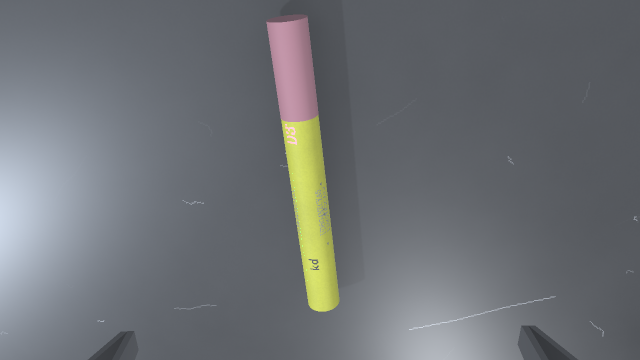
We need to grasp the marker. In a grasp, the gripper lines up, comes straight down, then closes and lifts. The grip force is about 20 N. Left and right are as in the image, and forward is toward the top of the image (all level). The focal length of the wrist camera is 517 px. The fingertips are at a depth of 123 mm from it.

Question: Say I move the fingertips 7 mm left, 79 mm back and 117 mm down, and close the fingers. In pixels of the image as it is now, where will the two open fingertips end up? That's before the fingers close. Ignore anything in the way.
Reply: (220, 292) and (398, 289)

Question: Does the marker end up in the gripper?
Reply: Yes.

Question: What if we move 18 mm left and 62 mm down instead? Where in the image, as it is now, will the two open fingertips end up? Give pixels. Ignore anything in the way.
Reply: (142, 210) and (405, 206)

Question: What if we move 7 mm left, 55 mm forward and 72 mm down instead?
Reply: (157, 43) and (447, 37)
